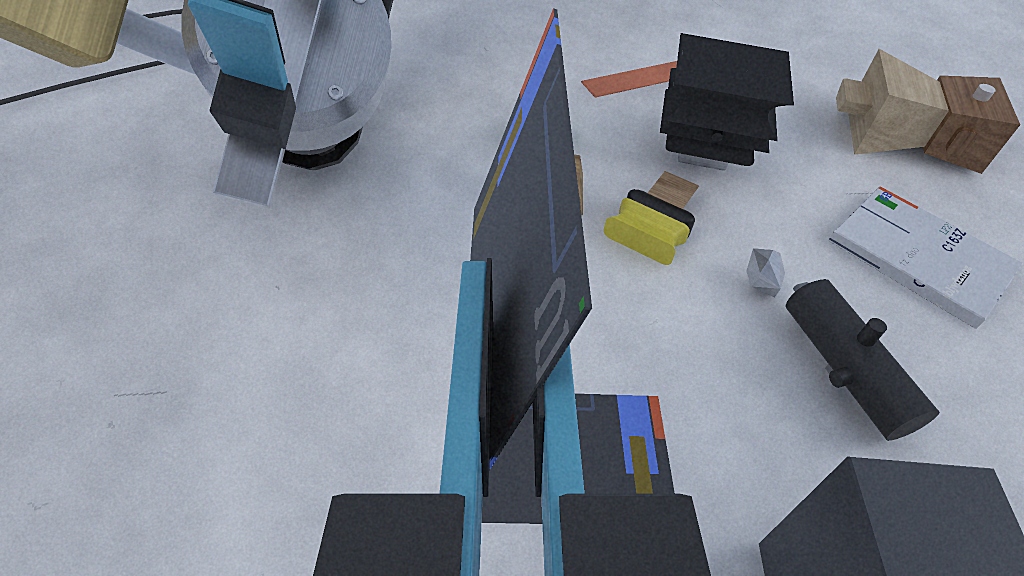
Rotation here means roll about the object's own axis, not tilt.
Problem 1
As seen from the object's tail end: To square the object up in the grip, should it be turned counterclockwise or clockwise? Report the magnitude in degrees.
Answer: Counterclockwise, 19.7°
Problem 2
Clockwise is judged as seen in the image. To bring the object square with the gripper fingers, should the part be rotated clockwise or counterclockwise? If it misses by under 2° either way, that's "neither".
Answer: Counterclockwise
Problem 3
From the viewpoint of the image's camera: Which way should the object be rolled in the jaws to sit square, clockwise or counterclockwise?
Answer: Counterclockwise
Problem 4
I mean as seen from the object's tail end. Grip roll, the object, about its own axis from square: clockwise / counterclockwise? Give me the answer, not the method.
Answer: Clockwise
